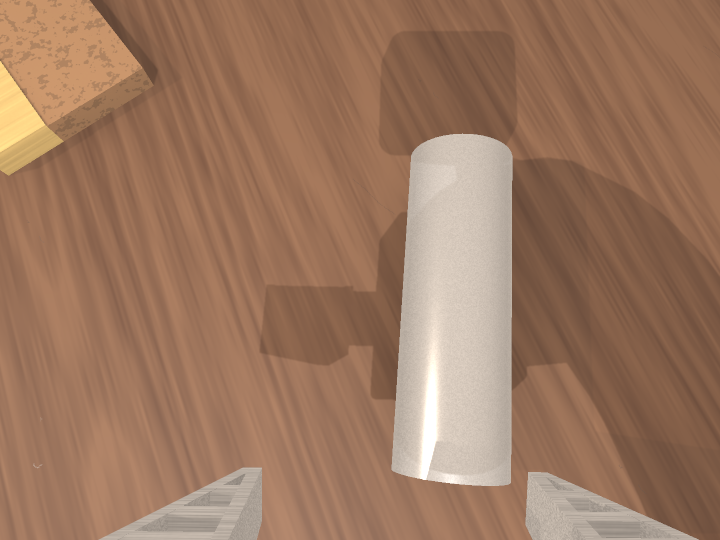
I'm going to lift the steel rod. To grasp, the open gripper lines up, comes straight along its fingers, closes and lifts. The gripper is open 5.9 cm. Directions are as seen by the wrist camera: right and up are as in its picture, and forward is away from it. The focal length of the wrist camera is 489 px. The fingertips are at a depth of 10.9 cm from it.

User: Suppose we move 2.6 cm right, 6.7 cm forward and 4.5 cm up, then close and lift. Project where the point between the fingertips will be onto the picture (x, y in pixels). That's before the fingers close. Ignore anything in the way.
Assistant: (455, 284)

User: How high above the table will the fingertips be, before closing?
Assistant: 1.9 cm

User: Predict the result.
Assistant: It's held firmly, and lifts cleanly.
